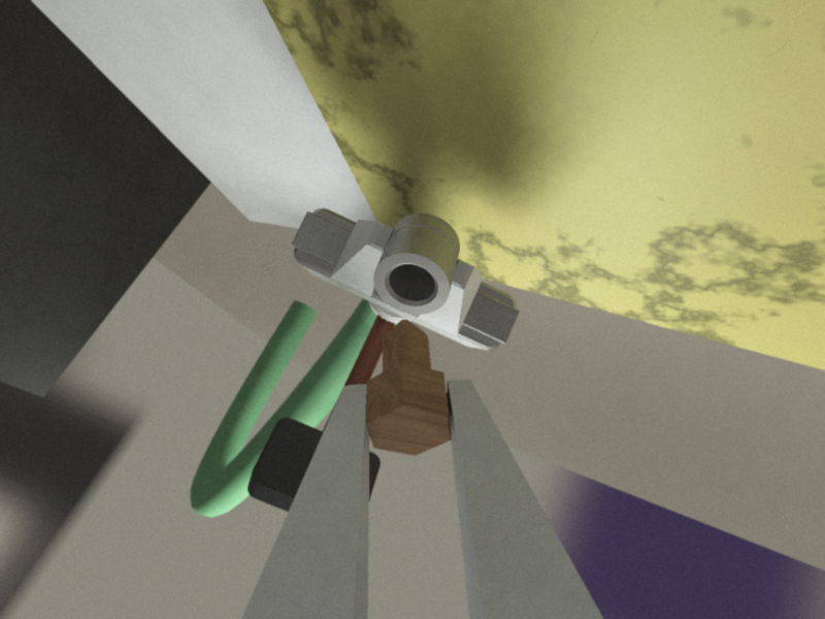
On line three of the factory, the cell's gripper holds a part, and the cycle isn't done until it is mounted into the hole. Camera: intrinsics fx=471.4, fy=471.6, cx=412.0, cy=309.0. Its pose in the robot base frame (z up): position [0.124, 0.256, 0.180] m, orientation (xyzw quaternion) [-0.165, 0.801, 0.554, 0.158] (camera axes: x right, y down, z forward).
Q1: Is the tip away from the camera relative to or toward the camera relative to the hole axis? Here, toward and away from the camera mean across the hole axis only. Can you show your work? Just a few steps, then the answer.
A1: Tip at (404, 323), hole at (411, 285)
Gap along the axis ≈ 12.2 mm
Pushed straight in, it lands at (412, 299)
Its miss has a component of 13.0 px away from the camera
Scale that way ≈ 2.16 px/mm
Offset = 13.0 / 2.16 = 6.0 mm
Answer: Away
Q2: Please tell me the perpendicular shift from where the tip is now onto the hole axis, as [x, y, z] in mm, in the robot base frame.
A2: [2.2, -5.4, -2.4]
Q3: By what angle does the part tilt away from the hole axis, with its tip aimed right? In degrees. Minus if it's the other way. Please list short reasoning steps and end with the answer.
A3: Tip at (404, 323)
30 mm back along its center line: (408, 396)
If it were straight, that would be at (381, 394)
The difference has a component of 25.7 px right
At about 3.52 px/mm, that's 25.7 / 3.52 = 7.3 mm
Its tail end leans asin(7.3 / 30) = 14° that way, so its tip points left
Answer: -14
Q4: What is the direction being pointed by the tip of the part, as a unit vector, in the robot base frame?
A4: [0.39, 0.48, -0.79]
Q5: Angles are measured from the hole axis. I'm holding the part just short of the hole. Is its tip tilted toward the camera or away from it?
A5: Away from the camera.
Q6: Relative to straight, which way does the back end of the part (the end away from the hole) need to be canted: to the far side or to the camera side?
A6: Far side
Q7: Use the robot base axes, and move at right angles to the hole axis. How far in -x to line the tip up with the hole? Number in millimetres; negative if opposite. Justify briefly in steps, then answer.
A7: Move right ≈ -1.9 mm, along [-0.99, 0.03, -0.16]
Move away from the camera ≈ -6.0 mm, along [-0.04, 0.90, 0.44]
x: -1.9 × -0.99 + -6.0 × -0.04 = 2.1 mm
Answer: -2.1
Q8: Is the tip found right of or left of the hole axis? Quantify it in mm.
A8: Right, 1.9 mm
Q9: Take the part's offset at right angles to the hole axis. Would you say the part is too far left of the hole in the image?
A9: No
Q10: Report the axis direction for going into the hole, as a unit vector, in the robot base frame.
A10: [0.15, 0.44, -0.88]
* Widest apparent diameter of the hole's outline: 47 px
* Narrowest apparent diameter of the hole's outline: 36 px
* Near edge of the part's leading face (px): (405, 319)
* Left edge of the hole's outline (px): (388, 278)
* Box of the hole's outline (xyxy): [388, 266, 434, 303]
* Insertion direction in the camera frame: [0.21, -0.66, 0.72]
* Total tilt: 15°
